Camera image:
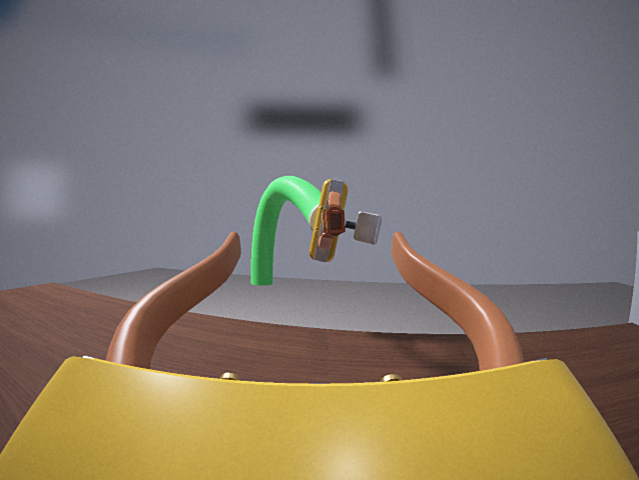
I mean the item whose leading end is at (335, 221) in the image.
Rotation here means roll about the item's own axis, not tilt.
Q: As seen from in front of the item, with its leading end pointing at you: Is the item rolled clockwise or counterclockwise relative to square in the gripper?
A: Counterclockwise

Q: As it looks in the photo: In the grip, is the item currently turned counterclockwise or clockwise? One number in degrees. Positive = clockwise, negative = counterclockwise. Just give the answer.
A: -15.0

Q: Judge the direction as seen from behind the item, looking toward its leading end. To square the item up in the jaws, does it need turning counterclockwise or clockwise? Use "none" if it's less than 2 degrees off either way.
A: Counterclockwise

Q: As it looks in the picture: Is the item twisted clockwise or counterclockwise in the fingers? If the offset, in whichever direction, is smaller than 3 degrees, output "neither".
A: Counterclockwise
